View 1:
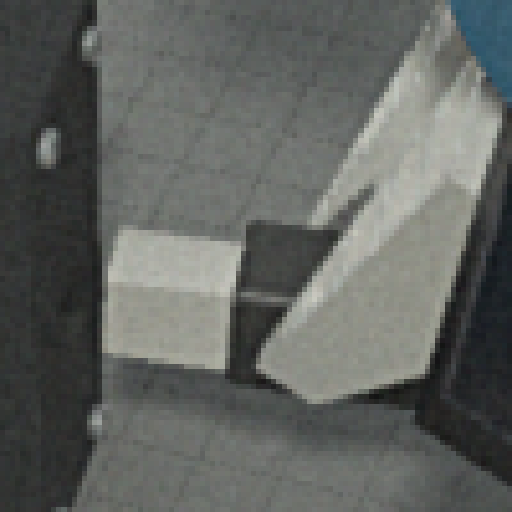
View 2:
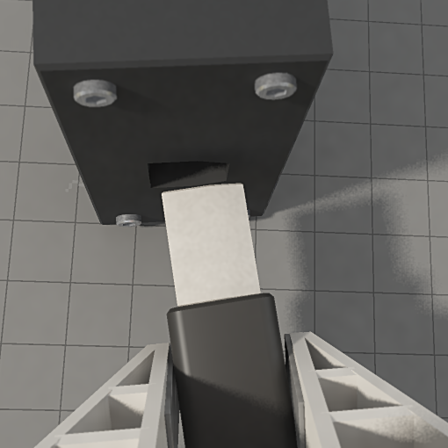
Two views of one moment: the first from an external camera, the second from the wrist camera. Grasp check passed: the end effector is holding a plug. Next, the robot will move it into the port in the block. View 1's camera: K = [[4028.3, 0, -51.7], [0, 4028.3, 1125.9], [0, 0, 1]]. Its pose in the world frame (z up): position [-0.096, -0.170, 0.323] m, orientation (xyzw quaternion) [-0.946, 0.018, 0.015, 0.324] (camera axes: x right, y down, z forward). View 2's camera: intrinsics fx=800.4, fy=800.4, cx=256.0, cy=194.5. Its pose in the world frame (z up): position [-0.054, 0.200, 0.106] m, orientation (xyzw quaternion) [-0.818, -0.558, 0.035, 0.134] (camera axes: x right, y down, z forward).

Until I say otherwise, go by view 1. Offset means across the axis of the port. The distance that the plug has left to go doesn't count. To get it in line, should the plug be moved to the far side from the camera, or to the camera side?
To the far side from the camera, 1.9 mm.
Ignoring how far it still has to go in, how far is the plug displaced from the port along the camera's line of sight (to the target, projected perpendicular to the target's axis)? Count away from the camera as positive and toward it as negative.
-1.9 mm
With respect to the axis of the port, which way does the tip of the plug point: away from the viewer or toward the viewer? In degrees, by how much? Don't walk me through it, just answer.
6 degrees toward
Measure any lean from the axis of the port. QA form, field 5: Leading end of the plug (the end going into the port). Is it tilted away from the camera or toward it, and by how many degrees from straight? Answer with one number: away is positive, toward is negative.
-6°
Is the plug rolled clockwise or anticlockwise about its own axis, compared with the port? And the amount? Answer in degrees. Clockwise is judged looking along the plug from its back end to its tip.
4 degrees anticlockwise
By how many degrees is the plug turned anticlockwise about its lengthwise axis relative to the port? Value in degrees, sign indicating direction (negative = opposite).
4
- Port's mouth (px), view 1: x=72, y=318
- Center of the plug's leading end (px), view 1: x=111, y=284
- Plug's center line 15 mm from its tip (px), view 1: x=232, y=301
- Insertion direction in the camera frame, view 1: [-0.96, -0.19, 0.20]
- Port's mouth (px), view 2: x=188, y=174
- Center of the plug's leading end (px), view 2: x=203, y=194
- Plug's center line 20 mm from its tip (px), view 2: x=225, y=335
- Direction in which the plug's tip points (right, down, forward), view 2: [-0.16, -0.97, 0.19]
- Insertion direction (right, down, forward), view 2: [-0.08, -0.96, 0.25]
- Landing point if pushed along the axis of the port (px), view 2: x=201, y=164
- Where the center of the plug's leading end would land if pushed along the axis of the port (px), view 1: x=75, y=279
